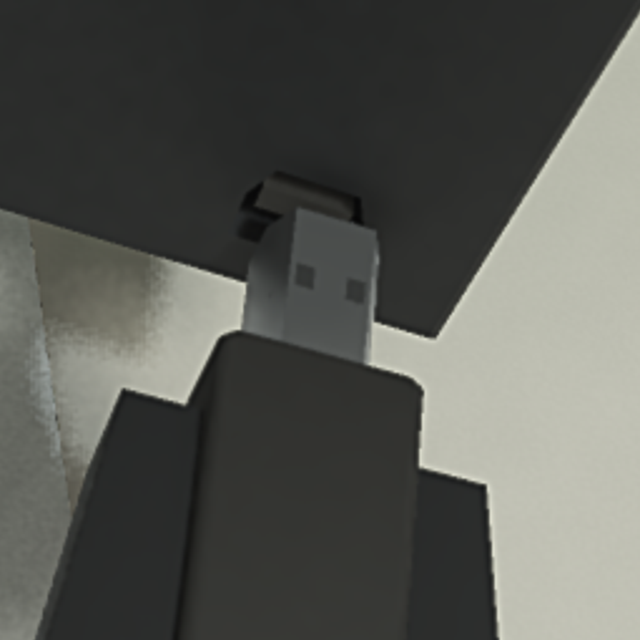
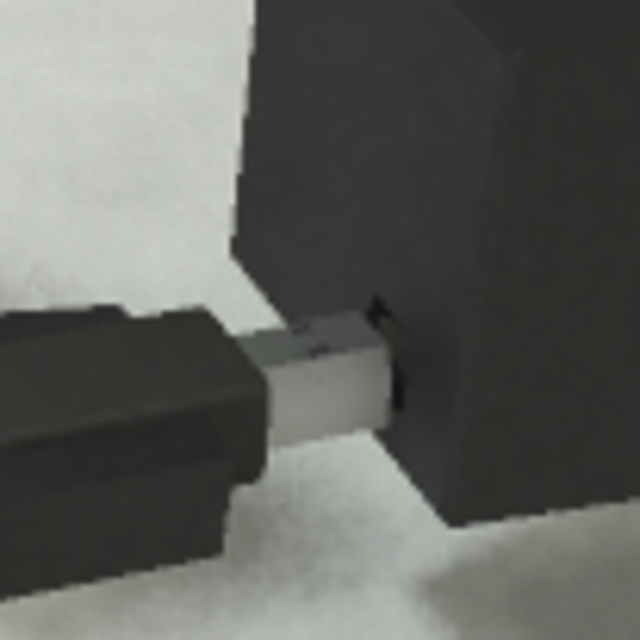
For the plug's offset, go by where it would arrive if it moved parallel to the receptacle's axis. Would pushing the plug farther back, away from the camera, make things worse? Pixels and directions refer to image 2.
No
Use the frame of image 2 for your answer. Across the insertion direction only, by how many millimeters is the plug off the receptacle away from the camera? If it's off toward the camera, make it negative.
-1.2 mm
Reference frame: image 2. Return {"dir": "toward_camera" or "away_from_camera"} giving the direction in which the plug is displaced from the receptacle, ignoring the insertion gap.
{"dir": "toward_camera"}
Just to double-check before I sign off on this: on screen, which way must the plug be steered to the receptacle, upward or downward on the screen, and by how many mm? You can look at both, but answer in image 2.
Upward, 1.0 mm
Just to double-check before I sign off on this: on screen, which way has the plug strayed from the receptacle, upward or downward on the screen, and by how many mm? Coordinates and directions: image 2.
Downward, 1.0 mm
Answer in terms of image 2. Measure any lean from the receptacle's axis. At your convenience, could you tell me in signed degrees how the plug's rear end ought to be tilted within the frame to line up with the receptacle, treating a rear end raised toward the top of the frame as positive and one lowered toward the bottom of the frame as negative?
+2.7°
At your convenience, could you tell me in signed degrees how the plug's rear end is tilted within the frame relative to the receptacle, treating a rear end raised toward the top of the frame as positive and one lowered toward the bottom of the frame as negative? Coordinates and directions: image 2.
-2.7°
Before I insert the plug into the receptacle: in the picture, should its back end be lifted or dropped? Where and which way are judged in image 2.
Lifted
